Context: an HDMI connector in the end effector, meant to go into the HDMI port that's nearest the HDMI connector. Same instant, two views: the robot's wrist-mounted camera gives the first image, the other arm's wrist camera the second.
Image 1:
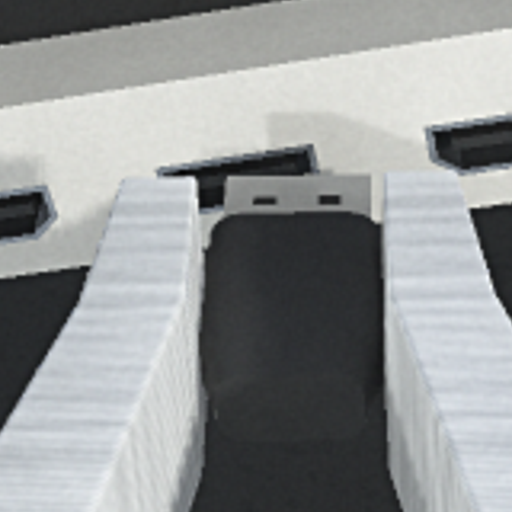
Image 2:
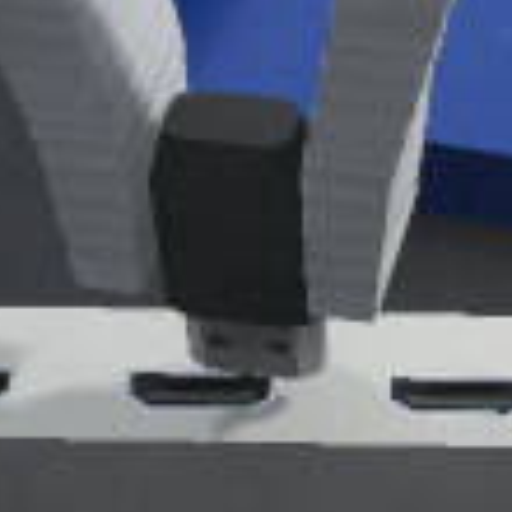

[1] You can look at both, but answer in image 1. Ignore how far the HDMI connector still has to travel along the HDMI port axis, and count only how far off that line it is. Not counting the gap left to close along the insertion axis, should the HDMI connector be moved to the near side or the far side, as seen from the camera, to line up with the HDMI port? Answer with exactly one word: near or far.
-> far
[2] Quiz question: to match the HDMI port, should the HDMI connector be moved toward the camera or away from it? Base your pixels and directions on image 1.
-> Away from it
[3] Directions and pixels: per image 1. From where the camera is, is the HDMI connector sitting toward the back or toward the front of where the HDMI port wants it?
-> front
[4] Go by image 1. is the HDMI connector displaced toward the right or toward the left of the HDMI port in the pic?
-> toward the right
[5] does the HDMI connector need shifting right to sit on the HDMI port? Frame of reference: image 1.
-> no
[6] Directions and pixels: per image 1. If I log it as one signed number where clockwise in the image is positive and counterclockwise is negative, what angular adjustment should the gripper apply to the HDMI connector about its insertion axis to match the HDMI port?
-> -9°
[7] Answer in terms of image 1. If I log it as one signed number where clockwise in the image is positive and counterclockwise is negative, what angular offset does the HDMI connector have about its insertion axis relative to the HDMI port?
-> 9°
